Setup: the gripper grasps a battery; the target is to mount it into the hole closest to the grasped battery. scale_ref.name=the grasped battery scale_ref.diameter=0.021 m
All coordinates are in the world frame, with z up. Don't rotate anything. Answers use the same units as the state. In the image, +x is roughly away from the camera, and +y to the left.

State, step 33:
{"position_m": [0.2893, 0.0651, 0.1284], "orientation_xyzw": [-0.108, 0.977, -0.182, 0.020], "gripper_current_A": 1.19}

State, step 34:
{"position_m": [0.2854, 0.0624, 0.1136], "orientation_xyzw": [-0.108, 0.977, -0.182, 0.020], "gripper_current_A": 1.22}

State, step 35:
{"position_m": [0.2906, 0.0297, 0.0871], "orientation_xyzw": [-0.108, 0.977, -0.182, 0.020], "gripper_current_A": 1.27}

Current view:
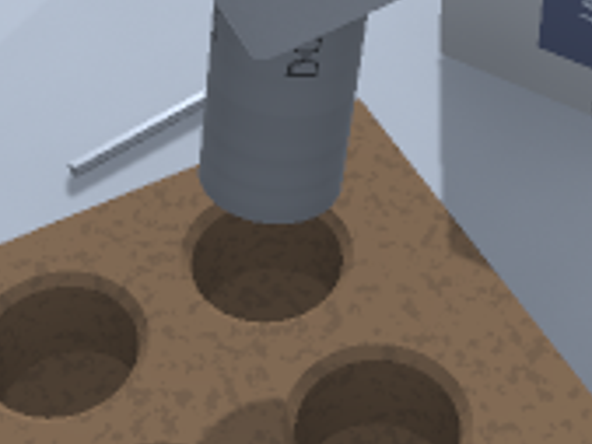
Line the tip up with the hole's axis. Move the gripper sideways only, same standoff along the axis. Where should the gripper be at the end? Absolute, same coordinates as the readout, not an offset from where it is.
[0.2925, 0.0311, 0.0871]
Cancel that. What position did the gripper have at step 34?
[0.2854, 0.0624, 0.1136]
